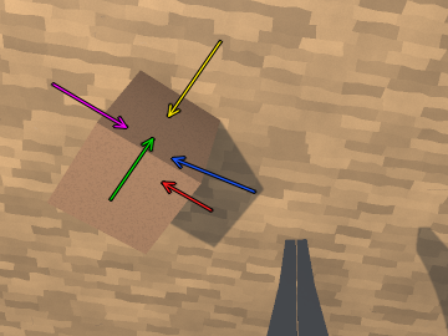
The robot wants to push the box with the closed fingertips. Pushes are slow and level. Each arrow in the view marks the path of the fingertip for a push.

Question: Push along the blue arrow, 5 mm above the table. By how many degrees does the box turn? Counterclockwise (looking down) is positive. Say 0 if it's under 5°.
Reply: -21

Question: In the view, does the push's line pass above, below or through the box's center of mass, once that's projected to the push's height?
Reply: Below it

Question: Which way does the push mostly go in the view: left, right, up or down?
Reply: left

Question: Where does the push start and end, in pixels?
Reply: From (254, 191) to (173, 158)
